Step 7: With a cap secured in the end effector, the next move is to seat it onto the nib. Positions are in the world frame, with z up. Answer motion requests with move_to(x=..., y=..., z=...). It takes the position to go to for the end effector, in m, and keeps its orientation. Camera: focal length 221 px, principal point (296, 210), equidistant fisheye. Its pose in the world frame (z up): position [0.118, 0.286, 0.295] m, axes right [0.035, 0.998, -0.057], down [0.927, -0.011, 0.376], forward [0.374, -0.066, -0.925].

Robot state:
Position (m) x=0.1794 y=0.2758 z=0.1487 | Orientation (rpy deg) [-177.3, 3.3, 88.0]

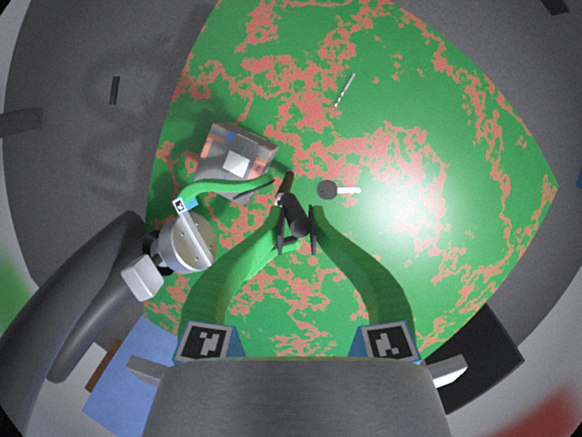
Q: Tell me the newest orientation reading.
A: [-177.3, 3.3, 88.0]

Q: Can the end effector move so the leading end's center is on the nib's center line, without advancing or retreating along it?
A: move_to(x=0.1849, y=0.2671, z=0.1487)

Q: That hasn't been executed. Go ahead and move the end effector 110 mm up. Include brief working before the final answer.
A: Now at x=0.1794 y=0.2758 z=0.1487
Move by x=0.0000 y=0.0000 z=0.1100
x: 0.1794 + 0.0000 = 0.1794
y: 0.2758 + 0.0000 = 0.2758
z: 0.1487 + 0.1100 = 0.2587
Answer: move_to(x=0.1794, y=0.2758, z=0.2587)
